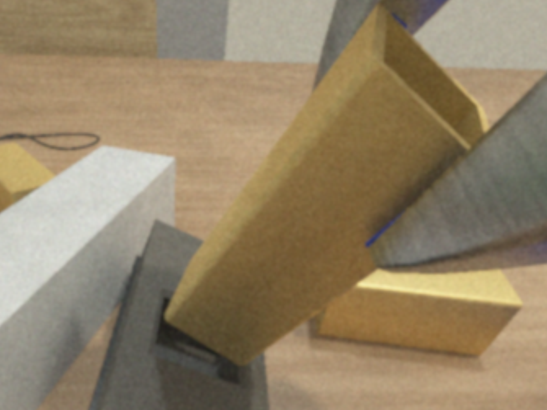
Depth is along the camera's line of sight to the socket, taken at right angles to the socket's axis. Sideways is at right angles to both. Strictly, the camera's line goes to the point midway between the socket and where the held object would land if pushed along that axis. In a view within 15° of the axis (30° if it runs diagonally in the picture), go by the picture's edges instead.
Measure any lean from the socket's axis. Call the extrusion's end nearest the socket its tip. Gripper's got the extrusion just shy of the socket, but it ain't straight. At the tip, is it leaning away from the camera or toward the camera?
Away

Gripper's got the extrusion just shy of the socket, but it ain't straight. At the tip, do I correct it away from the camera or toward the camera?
Toward

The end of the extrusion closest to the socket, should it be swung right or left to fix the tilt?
It should be swung right.

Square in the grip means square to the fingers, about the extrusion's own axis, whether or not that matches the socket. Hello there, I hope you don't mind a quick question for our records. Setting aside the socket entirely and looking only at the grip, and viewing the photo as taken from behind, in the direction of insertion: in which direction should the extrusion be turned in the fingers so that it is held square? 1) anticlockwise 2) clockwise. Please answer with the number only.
1

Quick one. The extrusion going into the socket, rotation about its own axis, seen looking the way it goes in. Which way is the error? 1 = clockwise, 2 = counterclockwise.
1

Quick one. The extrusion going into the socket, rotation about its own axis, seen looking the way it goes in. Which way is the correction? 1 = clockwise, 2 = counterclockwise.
2
